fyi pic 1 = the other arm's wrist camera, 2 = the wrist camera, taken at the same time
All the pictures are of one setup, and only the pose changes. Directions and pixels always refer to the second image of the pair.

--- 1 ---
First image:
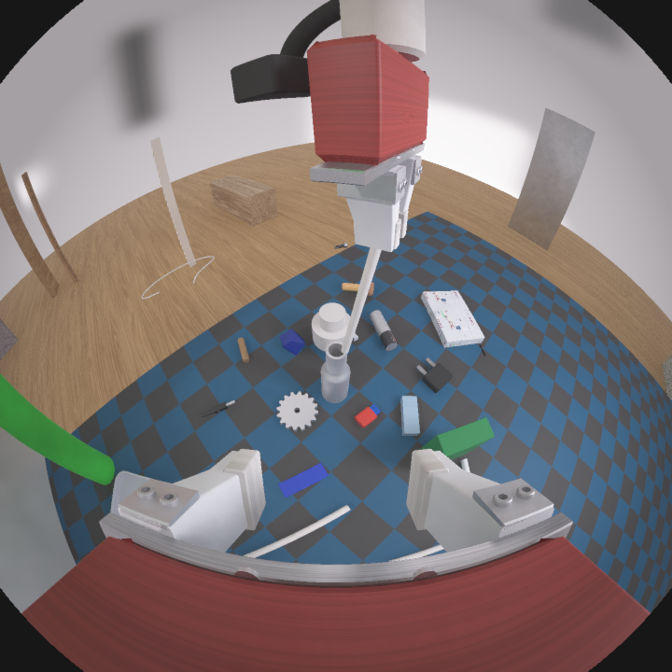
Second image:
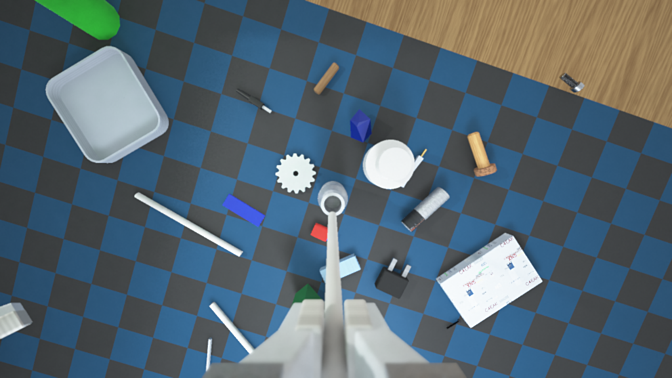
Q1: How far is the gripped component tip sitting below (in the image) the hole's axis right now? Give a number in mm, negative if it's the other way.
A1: 9.8
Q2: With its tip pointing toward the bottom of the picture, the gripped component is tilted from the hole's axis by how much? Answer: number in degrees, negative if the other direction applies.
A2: -7.1
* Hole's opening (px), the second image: [332, 204]

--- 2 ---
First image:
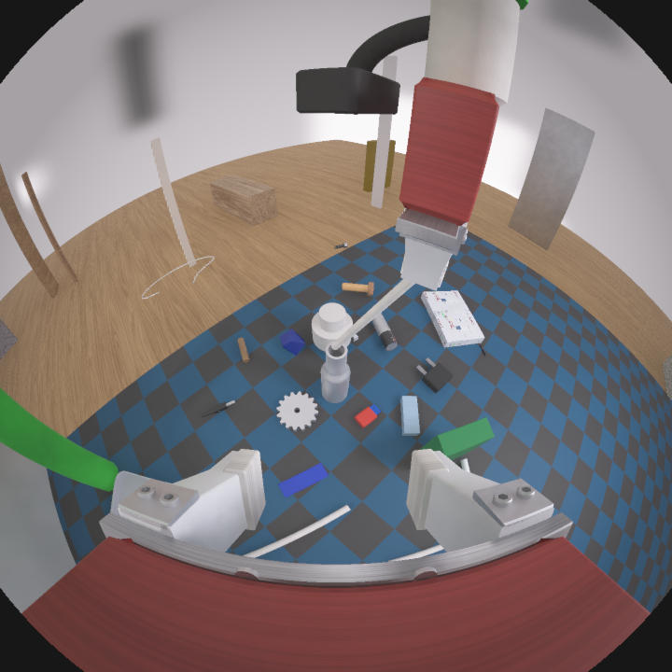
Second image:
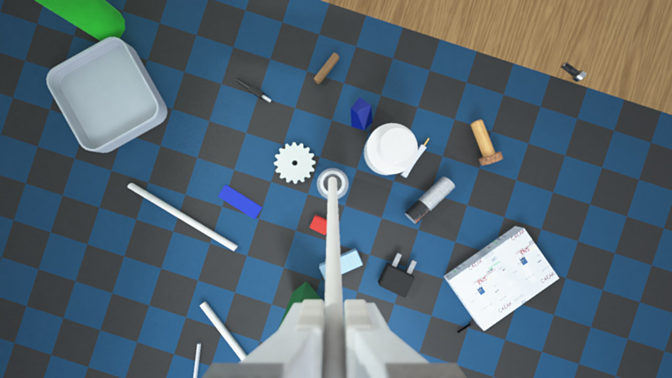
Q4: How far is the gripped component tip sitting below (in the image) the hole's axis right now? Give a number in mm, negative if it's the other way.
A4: -2.3
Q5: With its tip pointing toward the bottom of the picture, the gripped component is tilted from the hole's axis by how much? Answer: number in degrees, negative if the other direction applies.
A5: -26.5
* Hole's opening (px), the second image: [332, 183]

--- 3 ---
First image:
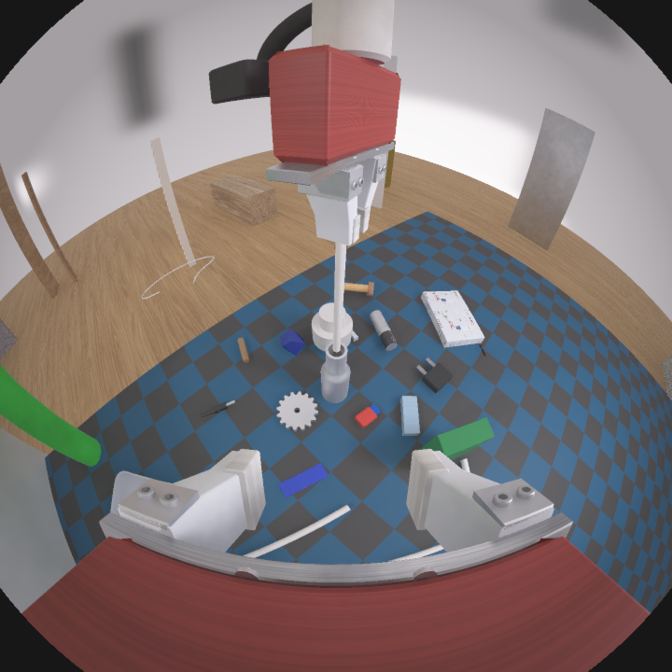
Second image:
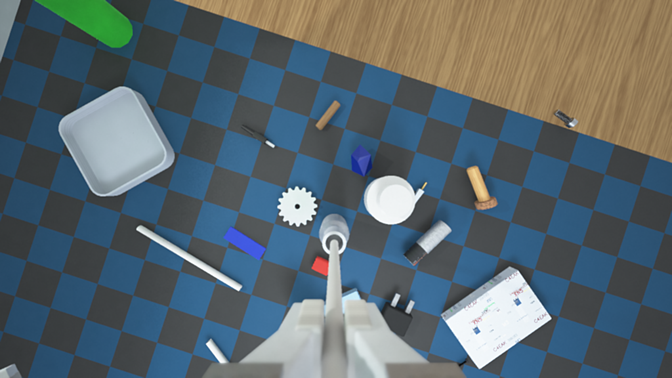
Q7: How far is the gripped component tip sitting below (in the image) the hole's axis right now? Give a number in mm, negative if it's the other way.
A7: 0.0
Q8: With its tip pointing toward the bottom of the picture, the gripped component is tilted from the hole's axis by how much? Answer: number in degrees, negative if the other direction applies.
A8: 0.0
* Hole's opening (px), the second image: [334, 243]

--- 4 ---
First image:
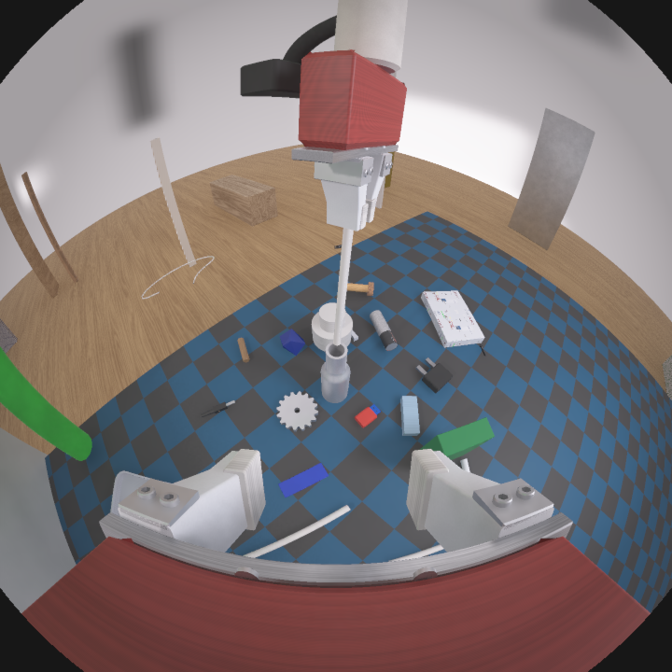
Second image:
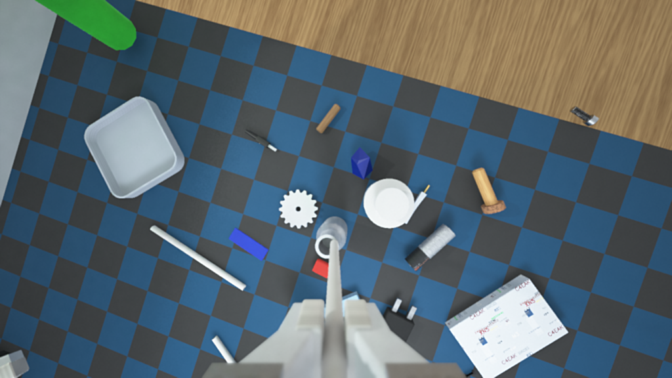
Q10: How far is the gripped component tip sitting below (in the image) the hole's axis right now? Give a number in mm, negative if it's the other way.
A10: -3.5
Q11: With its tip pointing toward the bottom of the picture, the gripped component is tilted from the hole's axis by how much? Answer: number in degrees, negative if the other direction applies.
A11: -0.3
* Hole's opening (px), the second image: [327, 246]
